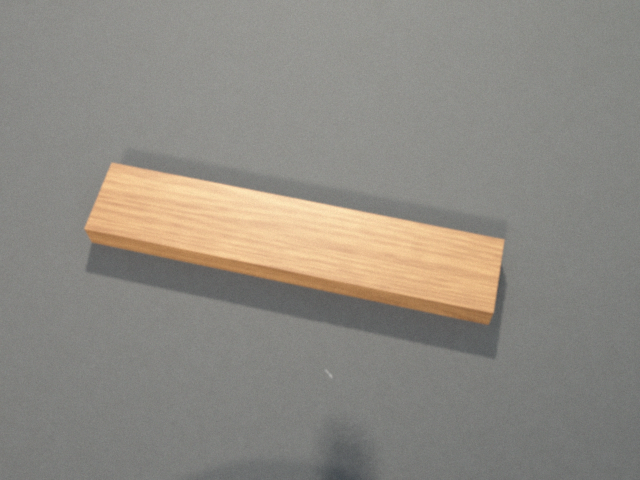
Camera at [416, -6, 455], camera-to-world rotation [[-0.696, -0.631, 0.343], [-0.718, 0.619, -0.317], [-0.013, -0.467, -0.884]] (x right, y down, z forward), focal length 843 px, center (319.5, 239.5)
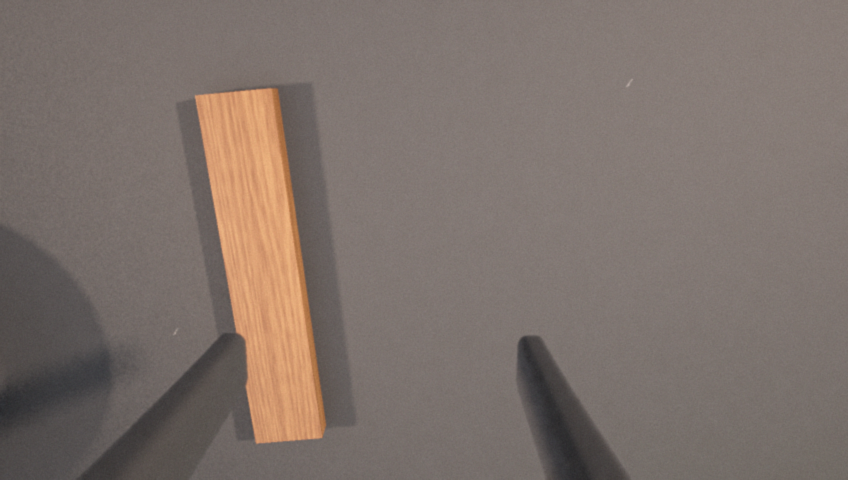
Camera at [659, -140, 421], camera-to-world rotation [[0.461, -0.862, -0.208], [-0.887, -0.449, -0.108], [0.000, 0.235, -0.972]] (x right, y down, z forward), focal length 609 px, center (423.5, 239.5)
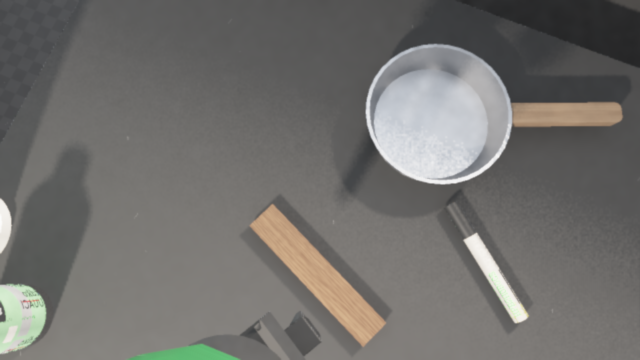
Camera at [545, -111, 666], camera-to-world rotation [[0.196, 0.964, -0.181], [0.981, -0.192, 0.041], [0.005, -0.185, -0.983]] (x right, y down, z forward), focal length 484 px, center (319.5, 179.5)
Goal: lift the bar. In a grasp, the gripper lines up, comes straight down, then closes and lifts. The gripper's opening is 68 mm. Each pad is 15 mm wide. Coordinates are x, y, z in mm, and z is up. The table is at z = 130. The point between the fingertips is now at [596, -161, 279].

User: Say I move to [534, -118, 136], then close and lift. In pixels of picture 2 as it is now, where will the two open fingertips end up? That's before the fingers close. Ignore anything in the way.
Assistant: [197, 302] and [335, 304]

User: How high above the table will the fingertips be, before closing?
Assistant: 6 mm

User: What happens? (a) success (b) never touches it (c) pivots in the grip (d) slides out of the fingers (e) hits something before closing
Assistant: a

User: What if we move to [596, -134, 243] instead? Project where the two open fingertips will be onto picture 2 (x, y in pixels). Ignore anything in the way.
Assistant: [197, 270] and [421, 272]

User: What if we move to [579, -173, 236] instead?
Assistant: [295, 362] and [501, 364]

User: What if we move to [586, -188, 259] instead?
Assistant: [337, 398] and [569, 400]

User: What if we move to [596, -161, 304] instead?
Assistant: [214, 408] and [534, 411]

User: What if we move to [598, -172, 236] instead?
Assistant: [316, 312] and [527, 314]

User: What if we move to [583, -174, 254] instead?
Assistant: [292, 378] and [520, 380]

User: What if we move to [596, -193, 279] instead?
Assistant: [361, 412] and [625, 415]
